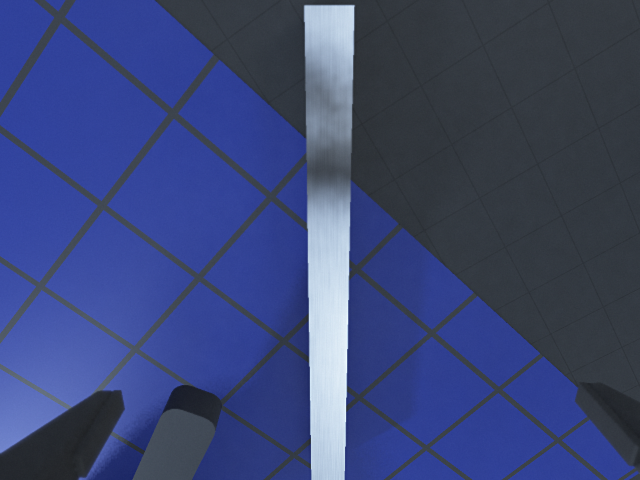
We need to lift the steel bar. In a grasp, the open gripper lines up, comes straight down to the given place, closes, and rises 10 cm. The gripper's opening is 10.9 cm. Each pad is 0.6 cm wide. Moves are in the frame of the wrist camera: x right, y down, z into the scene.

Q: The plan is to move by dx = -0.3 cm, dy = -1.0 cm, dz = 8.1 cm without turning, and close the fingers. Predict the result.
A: The fingers miss it, and close on air.
